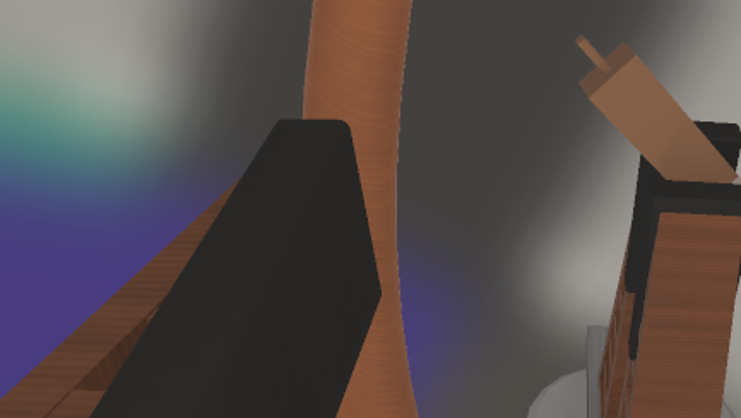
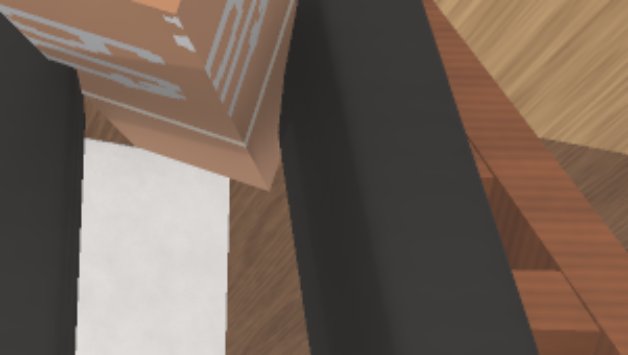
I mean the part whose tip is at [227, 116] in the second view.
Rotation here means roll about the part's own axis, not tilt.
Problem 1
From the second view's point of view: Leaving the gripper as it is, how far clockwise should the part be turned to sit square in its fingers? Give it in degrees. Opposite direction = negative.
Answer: -18

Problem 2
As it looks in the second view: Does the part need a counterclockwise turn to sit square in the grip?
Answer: yes

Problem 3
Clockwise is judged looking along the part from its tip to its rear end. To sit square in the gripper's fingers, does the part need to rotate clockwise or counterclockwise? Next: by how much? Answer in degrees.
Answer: clockwise, 18°
